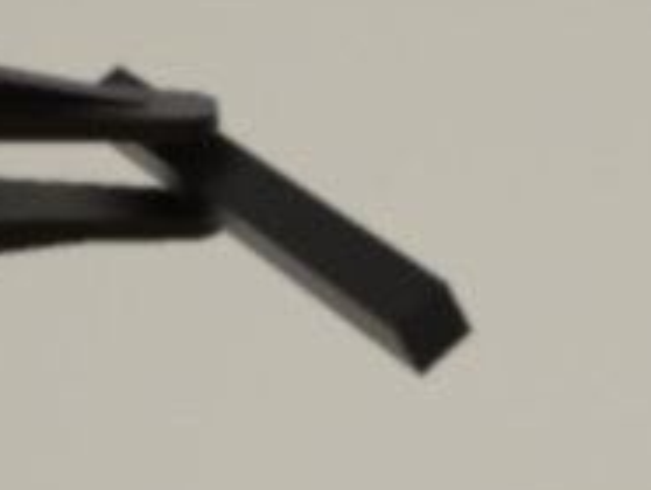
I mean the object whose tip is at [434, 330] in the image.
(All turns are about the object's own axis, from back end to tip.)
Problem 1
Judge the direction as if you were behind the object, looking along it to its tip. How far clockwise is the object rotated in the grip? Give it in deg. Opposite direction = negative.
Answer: 29
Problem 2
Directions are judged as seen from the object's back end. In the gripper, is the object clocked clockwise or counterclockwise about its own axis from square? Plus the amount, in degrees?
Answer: 29 deg clockwise
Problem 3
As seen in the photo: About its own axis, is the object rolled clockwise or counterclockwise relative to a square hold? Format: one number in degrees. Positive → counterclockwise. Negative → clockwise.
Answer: 29
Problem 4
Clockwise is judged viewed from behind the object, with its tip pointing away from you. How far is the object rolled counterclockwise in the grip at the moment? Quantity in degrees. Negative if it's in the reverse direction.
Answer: -29
